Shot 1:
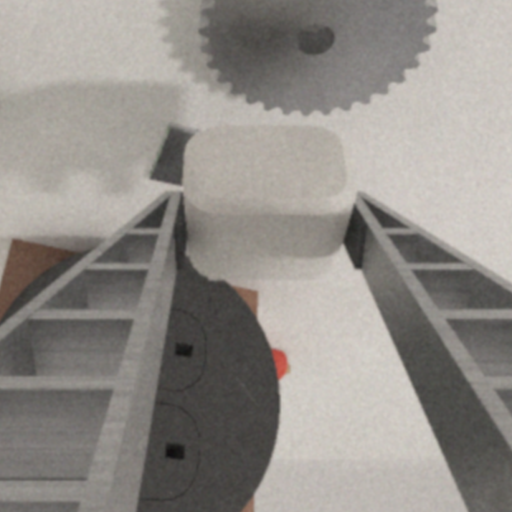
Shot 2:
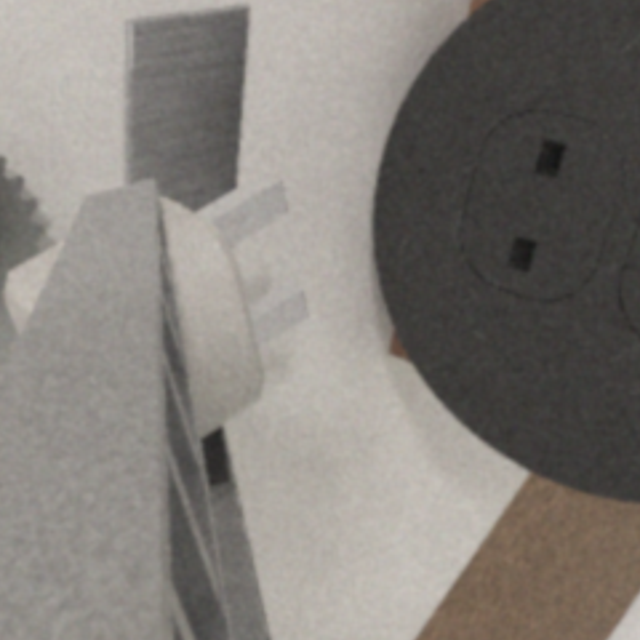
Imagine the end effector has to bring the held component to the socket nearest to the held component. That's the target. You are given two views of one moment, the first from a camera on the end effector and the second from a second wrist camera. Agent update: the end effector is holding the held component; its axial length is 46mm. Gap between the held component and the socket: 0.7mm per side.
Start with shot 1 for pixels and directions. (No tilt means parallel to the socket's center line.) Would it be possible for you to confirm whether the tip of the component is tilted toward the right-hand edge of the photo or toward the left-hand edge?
It is tilted toward the right-hand edge.

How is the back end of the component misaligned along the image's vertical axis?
Tilted up

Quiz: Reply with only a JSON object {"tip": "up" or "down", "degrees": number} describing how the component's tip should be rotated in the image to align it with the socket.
{"tip": "up", "degrees": 9}

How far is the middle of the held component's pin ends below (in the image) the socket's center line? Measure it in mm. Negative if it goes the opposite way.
0.6
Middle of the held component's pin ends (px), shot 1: (259, 274)
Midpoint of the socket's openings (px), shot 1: (157, 345)
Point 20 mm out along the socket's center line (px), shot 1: (174, 331)
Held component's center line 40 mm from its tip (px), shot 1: (267, 179)
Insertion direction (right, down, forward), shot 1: [-0.40, 0.44, 0.80]
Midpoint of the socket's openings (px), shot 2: (535, 208)
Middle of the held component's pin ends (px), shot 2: (289, 247)
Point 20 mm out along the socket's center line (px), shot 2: (485, 220)
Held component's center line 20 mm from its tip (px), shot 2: (193, 305)
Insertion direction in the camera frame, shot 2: [0.80, -0.22, 0.56]
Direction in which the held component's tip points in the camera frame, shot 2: [0.83, -0.50, 0.23]
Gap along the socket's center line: 81.4 mm
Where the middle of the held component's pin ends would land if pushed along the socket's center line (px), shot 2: (542, 190)
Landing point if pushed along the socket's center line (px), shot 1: (167, 348)
